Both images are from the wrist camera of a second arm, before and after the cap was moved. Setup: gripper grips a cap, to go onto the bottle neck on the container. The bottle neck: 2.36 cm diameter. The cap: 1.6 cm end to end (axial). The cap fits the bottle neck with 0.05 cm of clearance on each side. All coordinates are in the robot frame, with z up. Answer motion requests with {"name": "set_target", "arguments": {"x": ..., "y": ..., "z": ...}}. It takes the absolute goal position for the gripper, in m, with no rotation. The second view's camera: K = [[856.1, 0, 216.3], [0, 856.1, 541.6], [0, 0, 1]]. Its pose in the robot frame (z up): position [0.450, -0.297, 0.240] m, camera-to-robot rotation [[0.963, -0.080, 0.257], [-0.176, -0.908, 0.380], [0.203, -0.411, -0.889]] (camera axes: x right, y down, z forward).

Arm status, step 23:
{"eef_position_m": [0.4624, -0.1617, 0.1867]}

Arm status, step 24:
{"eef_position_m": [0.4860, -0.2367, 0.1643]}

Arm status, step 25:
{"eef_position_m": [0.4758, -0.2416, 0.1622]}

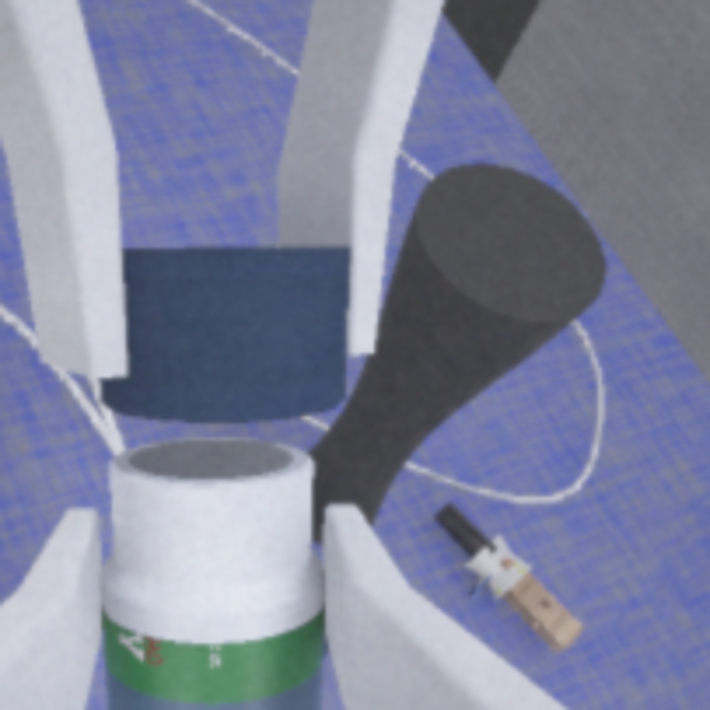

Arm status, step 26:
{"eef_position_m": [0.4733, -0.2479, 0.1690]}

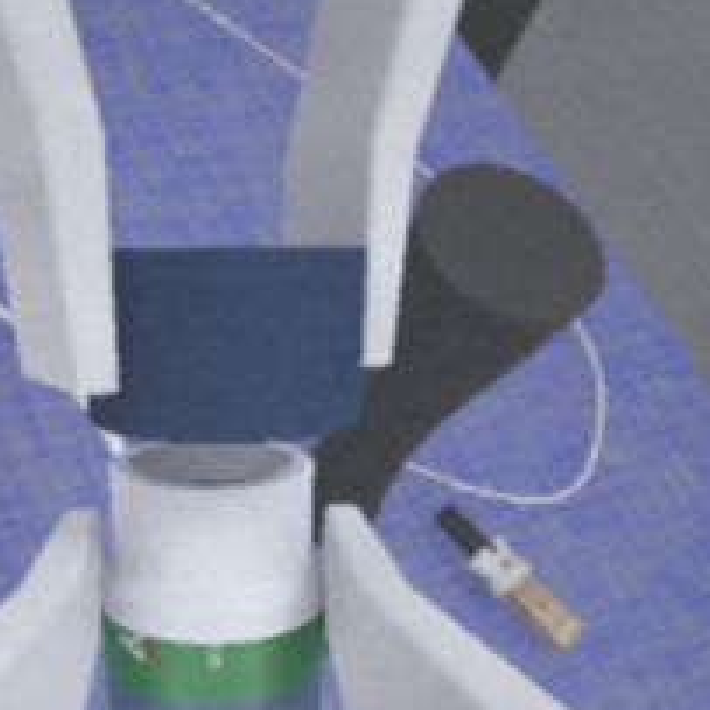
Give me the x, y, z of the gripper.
[0.4733, -0.2479, 0.1690]

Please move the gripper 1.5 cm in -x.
{"name": "set_target", "arguments": {"x": 0.4583, "y": -0.2479, "z": 0.1690}}
